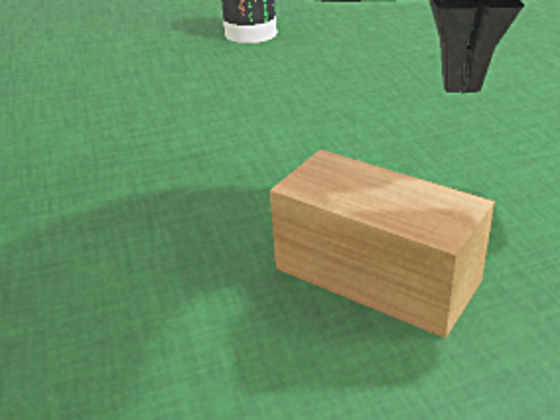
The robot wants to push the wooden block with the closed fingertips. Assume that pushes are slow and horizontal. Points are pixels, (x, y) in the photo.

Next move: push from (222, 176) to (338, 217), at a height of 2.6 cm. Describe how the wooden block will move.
It slides along with almost no turn.
